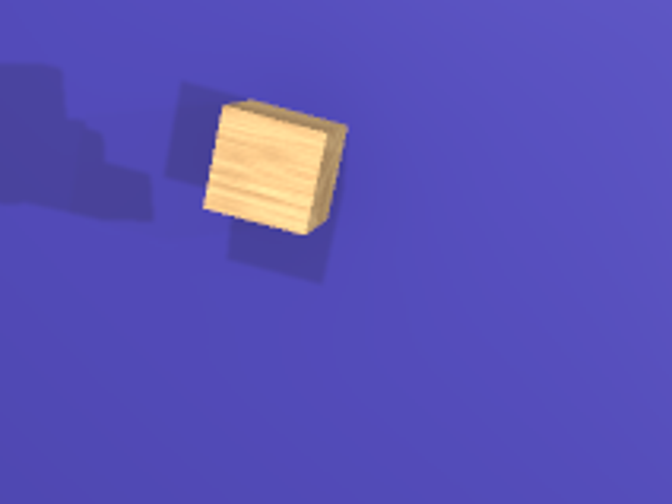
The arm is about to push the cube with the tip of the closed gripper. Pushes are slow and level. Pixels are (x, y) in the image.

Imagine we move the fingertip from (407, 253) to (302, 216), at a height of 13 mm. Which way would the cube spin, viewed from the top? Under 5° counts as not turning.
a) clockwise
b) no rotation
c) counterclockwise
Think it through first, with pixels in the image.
In the image, it goes mostly left.
The center of mass is at (277, 165).
The push's line passes below the center of mass.
Pushing left, below the center of mass, turns it clockwise.
Answer: a
